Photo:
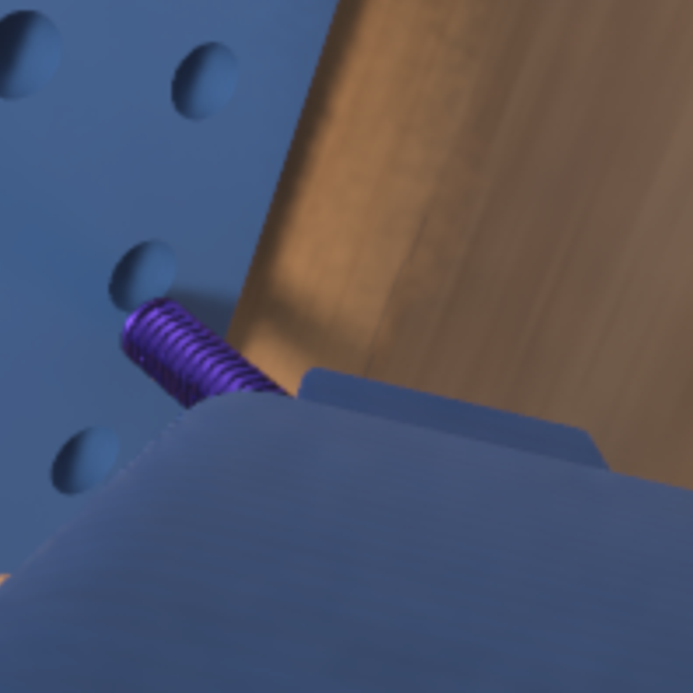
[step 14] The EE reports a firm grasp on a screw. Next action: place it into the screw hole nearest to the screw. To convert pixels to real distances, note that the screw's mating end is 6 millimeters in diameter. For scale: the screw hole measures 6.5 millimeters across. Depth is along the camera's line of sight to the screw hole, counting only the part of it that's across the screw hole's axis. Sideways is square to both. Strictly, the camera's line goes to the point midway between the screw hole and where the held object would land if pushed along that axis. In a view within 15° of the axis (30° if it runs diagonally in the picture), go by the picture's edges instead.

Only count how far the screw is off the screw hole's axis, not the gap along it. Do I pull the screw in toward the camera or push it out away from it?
Pull it in toward the camera, 2.0 mm.
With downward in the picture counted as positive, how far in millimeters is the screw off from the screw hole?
+2.9 mm
